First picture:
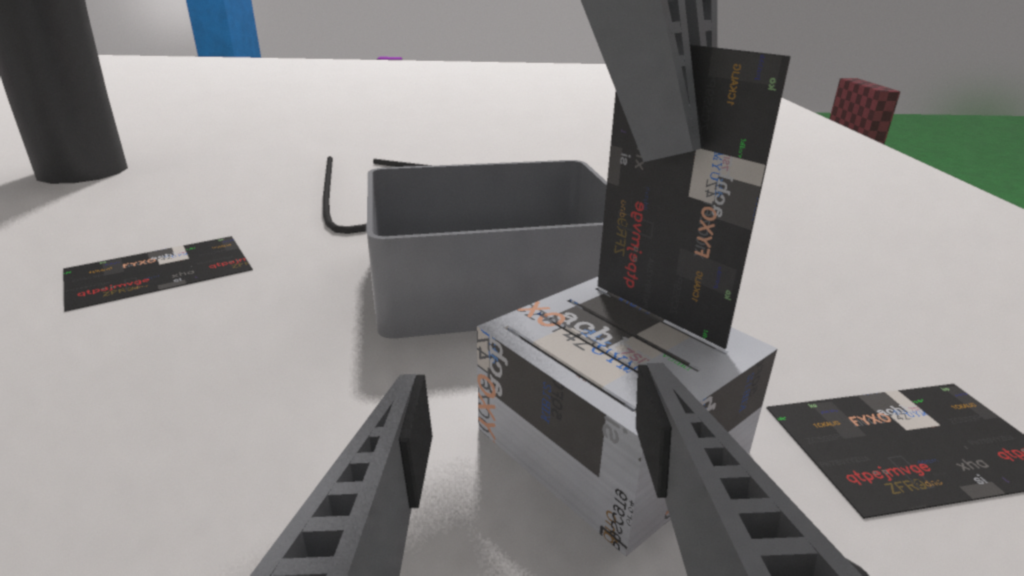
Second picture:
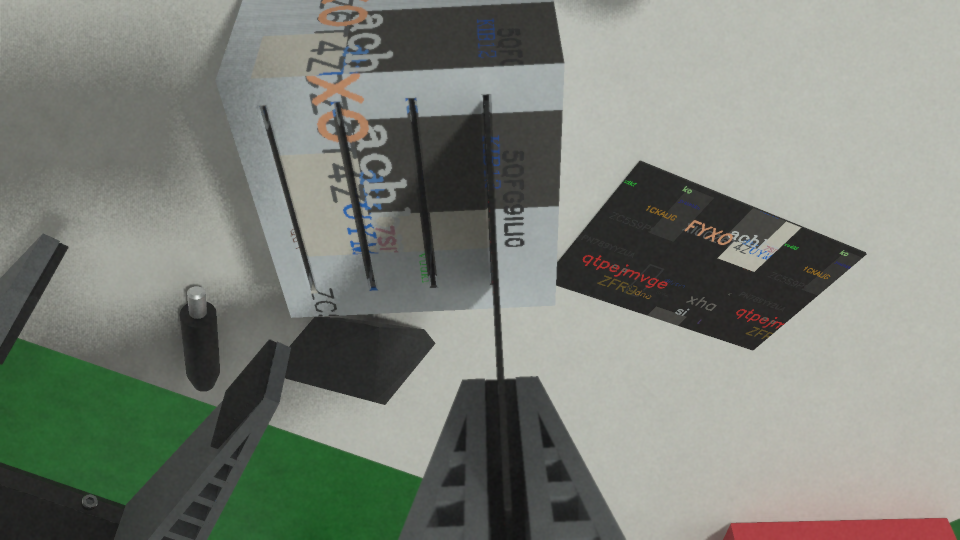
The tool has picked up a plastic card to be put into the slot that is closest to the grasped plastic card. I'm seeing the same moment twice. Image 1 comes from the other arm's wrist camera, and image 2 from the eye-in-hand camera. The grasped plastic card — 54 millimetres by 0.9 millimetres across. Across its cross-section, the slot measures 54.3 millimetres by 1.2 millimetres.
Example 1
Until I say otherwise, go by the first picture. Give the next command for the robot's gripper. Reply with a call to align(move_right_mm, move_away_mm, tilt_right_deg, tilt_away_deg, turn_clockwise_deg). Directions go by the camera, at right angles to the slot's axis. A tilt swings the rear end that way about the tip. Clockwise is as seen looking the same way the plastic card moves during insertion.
align(0.0, -0.1, 0, 0, 0)
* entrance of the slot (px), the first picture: [655, 317]
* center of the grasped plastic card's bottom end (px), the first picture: [656, 315]
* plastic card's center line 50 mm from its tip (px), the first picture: [677, 172]
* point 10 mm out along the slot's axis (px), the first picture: [659, 292]
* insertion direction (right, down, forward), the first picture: [-0.02, 0.88, 0.47]
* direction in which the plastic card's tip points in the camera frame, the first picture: [-0.02, 0.88, 0.47]
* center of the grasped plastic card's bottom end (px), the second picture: [490, 203]
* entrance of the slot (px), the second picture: [490, 200]
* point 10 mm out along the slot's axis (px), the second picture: [491, 232]
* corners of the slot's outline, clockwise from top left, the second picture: [482, 101], [489, 100], [496, 280], [491, 280]
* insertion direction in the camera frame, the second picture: [-0.03, -0.72, 0.69]
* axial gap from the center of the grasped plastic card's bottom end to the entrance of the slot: 1.0 mm
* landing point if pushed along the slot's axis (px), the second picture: [490, 200]
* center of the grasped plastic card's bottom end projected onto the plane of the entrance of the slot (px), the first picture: [655, 317]
